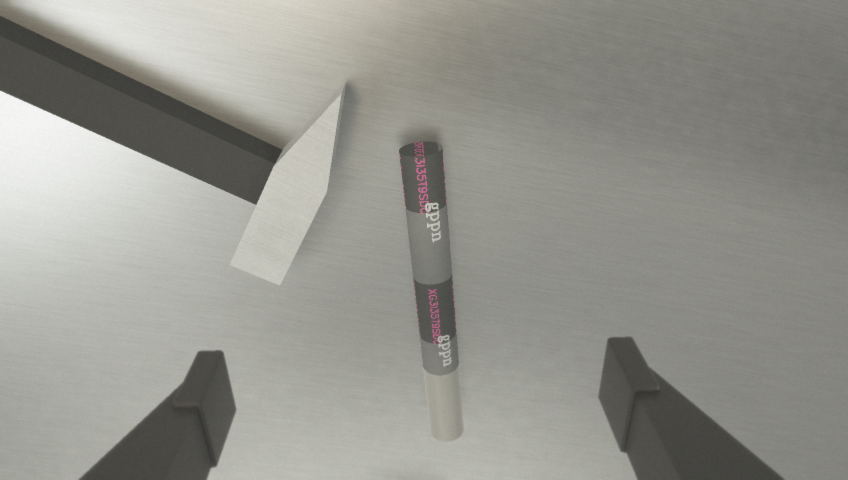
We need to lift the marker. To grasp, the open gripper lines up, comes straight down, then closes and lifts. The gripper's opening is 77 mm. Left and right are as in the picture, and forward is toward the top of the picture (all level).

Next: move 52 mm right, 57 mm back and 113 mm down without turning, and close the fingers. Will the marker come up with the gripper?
No

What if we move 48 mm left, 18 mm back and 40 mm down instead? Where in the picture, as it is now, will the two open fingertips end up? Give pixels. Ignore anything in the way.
[106, 337] and [382, 328]
